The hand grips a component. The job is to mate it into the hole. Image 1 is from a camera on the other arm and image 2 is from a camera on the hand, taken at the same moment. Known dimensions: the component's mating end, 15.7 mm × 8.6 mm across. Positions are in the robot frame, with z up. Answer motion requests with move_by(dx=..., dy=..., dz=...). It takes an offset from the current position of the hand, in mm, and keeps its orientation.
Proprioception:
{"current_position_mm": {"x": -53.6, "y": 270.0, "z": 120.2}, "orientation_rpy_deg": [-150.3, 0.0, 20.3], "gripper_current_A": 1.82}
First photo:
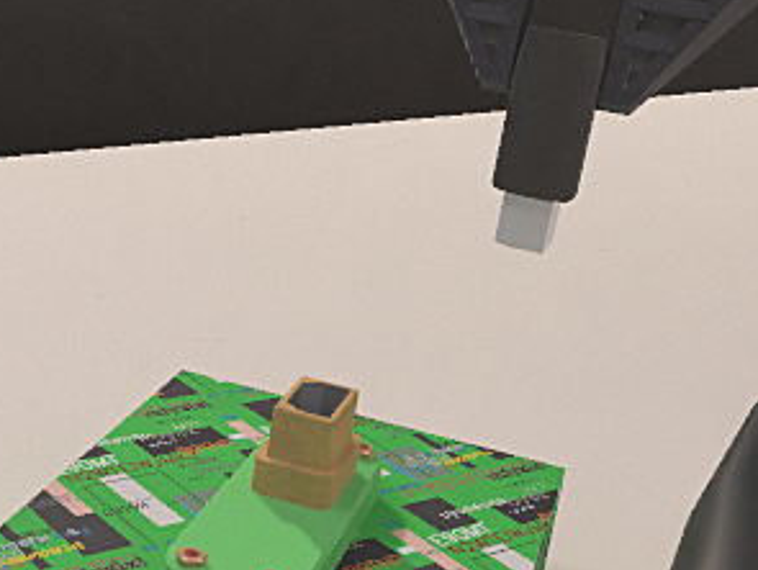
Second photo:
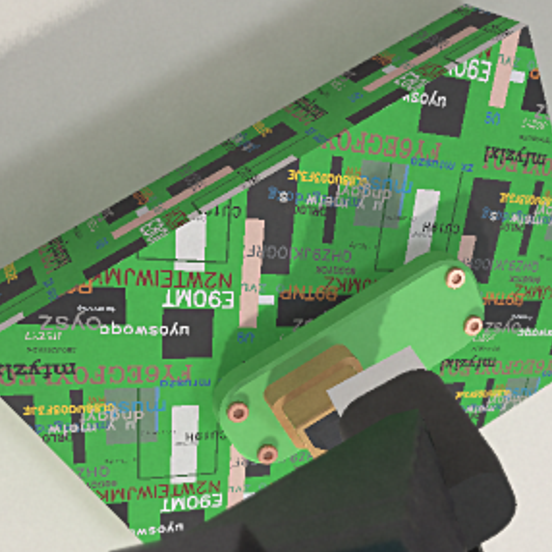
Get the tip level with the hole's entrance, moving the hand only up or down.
move_by(dx=0.0, dy=0.0, dz=-39.9)
